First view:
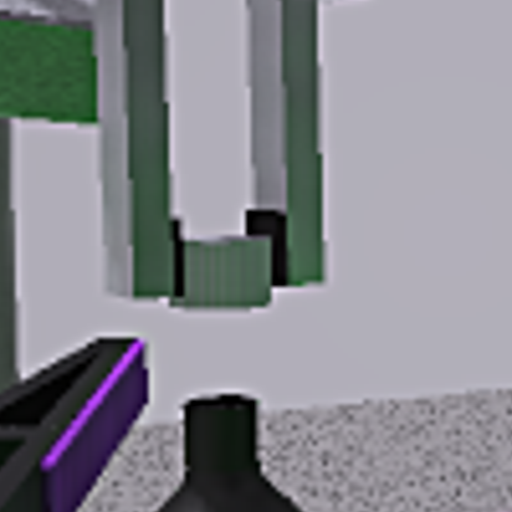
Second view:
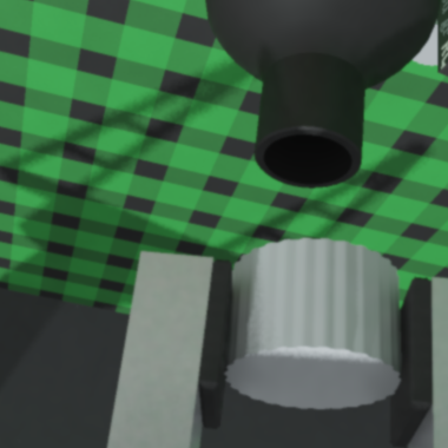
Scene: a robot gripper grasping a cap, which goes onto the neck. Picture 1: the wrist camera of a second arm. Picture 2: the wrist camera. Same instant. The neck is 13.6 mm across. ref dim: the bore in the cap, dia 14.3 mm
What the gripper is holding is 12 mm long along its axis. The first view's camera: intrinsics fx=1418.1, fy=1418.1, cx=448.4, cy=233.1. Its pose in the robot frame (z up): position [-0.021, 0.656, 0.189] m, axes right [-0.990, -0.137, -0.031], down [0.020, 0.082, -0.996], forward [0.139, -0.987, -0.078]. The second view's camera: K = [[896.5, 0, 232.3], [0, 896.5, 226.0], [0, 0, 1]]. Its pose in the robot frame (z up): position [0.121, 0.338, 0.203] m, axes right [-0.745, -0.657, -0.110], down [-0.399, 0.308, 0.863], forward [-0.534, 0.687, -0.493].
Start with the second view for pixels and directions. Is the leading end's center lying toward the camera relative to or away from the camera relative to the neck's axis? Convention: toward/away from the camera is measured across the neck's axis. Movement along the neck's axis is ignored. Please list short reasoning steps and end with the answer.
The second view: leading end at (314, 278), neck at (307, 160)
The first view: leading end at (219, 304), neck at (220, 401)
Let g be the gap along the axis, d the offset away from the second view's camera, and s the offset to the right in the second view
s ≈ 1.9 mm
In the second view it looks 13.2 mm out along the axis: 0.83 g + 0.56 d - 0.01 s = 13.2
In the first view it looks 17.9 mm out along the axis: 0.98 g - 0.17 d + 0.08 s = 17.9
Solving: g = 17.7 mm, d = -2.6 mm
So: toward

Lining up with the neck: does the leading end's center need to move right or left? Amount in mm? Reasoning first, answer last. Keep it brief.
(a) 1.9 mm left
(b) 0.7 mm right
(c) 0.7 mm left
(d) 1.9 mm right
Leading end at (314, 278), neck at (307, 160)
Gap along the axis ≈ 17.6 mm
Pushed straight on, it lands at (324, 150)
Its miss has a component of 15.6 px right
Scale that way ≈ 8.08 px/mm
Offset = 15.6 / 8.08 = 1.9 mm
So: a

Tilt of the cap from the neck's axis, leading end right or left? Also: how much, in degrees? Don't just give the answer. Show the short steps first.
Leading end at (314, 278)
10 mm back along its center line: (312, 361)
If it were straight, that would be at (308, 361)
The difference has a component of 4.1 px right
At about 9.33 px/mm, that's 4.1 / 9.33 = 0.4 mm
Its tail end leans asin(0.4 / 10) = 2° that way, so its leading end points left
So: left, 2°
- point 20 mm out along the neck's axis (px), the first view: (215, 293)
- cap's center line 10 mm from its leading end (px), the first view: (219, 250)
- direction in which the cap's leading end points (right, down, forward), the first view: [0.00, 1.00, 0.05]
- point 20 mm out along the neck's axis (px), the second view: (295, 305)
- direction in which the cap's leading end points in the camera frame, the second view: [0.07, -0.87, 0.50]
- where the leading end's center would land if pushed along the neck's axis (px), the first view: (223, 398)

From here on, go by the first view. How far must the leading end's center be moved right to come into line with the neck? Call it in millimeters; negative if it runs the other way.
-0.7

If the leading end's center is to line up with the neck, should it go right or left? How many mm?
left, 0.7 mm
